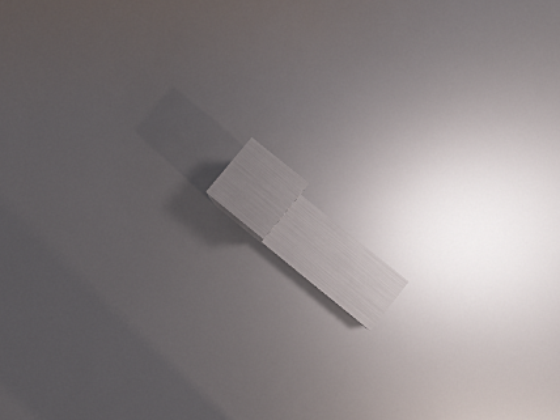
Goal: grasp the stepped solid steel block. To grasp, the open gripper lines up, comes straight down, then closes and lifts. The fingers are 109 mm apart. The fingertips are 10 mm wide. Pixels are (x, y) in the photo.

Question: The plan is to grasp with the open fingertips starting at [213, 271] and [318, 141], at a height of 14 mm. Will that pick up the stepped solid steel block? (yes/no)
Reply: yes
